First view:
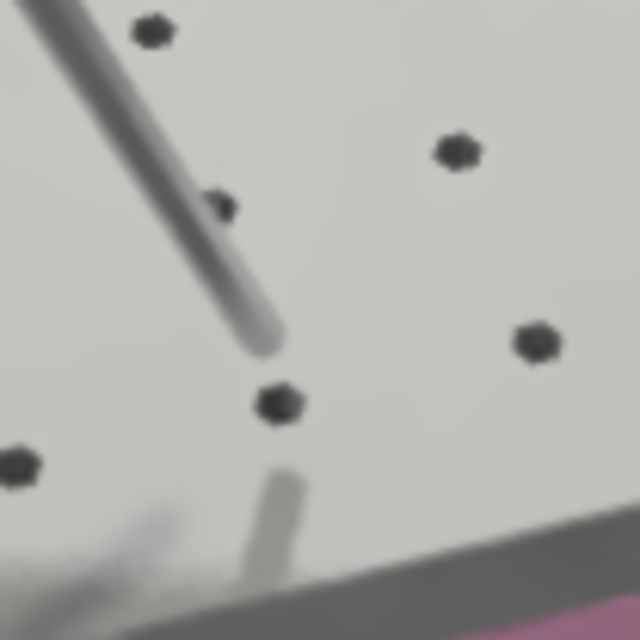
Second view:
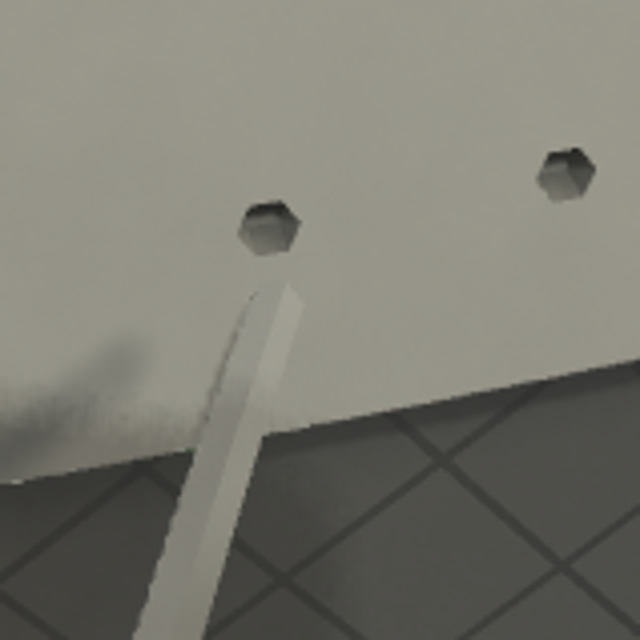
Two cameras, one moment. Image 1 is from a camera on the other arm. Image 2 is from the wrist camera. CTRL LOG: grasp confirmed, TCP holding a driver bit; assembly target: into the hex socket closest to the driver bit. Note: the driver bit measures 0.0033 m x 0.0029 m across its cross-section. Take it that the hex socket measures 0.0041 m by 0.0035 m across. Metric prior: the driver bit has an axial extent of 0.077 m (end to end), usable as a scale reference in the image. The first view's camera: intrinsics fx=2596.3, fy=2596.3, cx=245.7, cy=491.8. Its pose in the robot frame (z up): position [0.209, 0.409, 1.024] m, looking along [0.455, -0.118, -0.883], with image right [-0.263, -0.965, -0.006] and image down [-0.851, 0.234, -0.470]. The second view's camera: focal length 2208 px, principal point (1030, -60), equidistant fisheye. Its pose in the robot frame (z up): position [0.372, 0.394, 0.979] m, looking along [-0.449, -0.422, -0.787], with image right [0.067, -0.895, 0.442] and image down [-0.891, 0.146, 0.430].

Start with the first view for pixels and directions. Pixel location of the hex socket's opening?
(279, 404)

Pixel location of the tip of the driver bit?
(265, 342)

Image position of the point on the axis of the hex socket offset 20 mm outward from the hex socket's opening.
(273, 223)

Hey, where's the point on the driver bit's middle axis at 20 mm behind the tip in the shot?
(154, 167)

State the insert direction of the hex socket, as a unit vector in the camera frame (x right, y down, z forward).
[0.03, 0.55, 0.84]

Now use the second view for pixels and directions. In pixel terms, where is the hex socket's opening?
(269, 228)

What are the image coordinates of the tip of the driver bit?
(276, 302)

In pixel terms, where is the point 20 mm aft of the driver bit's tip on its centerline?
(212, 493)

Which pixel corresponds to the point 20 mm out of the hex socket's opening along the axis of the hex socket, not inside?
(327, 402)

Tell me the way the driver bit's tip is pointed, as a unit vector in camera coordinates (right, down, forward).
[-0.14, -0.33, 0.93]

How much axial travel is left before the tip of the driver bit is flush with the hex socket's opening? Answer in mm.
8 mm

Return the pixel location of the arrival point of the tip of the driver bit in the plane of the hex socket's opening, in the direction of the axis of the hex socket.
(255, 236)

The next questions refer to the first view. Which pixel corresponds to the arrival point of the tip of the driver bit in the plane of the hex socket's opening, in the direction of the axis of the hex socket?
(268, 411)

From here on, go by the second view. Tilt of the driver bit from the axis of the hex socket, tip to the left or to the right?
Right

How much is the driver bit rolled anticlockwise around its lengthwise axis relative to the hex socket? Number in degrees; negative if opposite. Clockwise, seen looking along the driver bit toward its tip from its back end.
0

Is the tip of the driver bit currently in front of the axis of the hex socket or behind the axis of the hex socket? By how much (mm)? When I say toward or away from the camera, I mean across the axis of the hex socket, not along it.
0 mm

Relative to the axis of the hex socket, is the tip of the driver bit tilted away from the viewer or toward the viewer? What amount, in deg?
6° away

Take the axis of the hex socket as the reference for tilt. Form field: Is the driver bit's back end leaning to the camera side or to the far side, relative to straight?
The back end leans 6° to the camera side.

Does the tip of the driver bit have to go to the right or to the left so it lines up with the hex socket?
Right

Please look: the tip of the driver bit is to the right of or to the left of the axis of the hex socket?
Left
